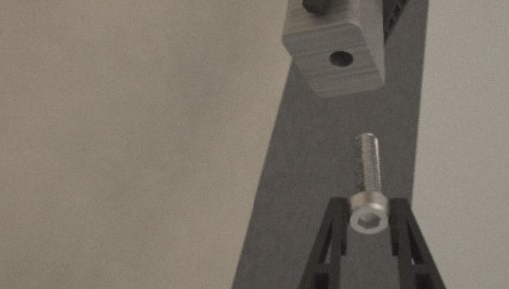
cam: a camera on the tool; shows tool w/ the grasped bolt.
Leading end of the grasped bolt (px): (366, 141)
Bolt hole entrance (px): (341, 59)
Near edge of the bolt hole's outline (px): (341, 50)
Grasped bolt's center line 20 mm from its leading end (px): (367, 181)
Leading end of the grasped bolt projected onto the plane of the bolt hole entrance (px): (366, 76)
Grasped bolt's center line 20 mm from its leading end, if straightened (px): (366, 195)

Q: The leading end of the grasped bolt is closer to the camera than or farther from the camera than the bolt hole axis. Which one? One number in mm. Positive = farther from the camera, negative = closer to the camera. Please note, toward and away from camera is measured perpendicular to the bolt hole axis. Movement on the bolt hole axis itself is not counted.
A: 10.4

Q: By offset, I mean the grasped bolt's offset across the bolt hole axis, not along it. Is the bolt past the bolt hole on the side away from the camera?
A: Yes

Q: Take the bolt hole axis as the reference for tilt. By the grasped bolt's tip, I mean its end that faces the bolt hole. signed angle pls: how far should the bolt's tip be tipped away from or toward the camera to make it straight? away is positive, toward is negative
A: -21.5°

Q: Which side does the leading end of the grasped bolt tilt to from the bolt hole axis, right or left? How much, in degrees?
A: 0.7 degrees left
